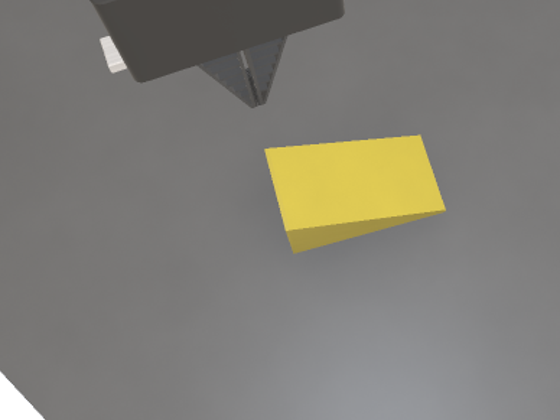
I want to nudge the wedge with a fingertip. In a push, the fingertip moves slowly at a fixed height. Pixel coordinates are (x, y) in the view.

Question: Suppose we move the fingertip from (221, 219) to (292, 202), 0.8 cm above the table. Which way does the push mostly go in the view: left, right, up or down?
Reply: right

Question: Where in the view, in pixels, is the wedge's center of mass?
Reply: (336, 191)

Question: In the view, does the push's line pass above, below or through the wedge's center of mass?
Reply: Through it

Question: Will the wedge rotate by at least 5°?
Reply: No.
